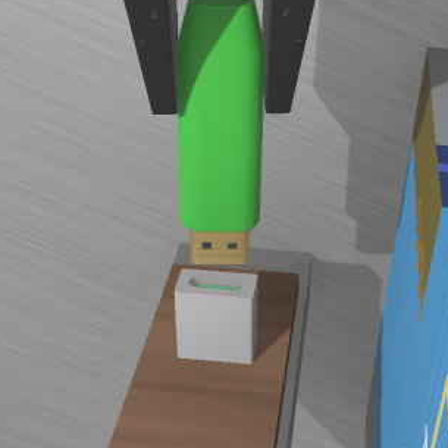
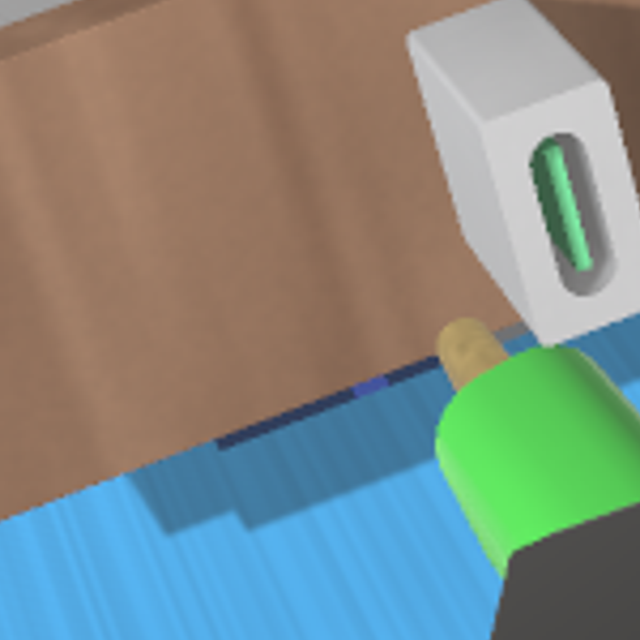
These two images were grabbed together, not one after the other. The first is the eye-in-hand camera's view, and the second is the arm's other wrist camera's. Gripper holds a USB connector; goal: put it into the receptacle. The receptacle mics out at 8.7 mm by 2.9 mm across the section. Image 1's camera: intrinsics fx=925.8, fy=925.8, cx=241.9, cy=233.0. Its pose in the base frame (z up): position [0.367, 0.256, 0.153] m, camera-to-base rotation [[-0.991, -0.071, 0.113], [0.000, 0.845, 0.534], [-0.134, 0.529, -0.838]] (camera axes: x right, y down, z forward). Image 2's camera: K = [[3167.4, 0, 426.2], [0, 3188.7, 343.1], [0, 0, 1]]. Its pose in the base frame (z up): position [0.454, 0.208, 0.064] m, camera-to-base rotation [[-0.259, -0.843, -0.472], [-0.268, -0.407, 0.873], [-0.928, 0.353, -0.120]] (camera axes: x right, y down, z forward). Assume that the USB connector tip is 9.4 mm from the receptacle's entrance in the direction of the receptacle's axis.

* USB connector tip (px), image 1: [219, 261]
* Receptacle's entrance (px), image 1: [216, 283]
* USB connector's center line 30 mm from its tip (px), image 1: [220, 59]
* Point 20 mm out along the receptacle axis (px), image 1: [214, 169]
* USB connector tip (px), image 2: [487, 391]
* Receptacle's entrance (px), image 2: [573, 215]
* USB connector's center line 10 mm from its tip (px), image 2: [565, 492]
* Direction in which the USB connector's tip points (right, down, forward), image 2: [-0.31, -0.40, 0.86]
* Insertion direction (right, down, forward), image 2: [-0.27, -0.41, 0.87]
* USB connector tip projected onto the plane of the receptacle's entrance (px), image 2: [430, 307]
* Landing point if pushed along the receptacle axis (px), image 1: [220, 314]

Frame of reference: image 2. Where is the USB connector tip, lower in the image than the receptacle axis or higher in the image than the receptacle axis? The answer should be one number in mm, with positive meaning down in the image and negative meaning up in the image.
3.8

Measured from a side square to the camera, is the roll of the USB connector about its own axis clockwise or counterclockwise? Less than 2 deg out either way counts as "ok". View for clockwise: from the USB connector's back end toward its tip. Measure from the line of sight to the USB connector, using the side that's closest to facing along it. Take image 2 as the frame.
Clockwise

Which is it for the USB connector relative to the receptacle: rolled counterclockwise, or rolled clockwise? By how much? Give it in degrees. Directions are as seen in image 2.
Counterclockwise, 9 deg

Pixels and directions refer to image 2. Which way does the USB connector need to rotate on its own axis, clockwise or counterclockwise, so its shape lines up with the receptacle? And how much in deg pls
Clockwise, 9 deg
